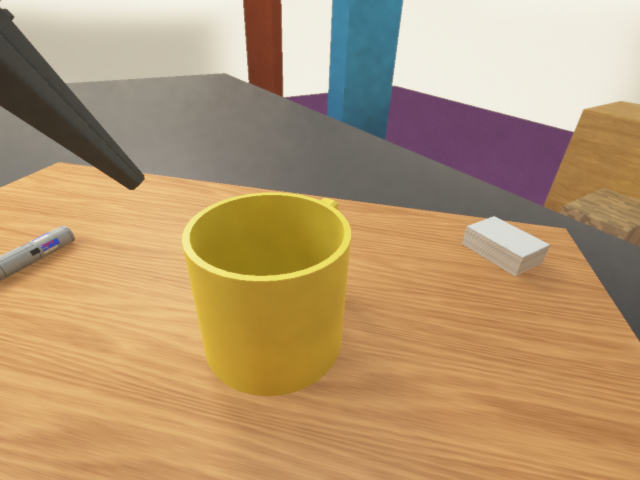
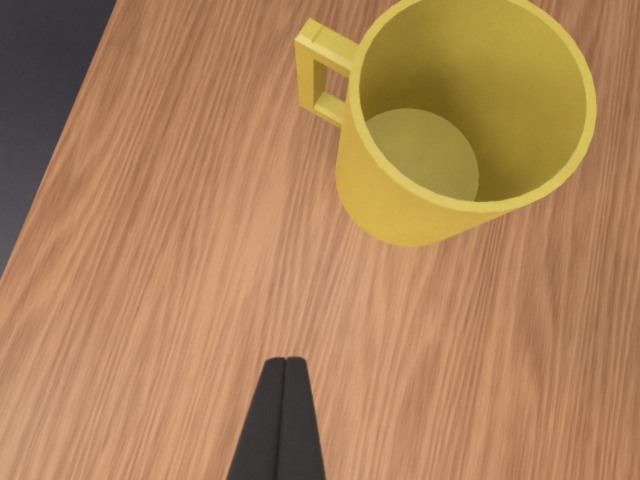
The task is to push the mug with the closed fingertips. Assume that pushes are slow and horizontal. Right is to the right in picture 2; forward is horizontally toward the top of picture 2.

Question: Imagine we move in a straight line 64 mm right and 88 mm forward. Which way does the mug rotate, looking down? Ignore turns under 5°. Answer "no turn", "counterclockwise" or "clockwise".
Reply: counterclockwise
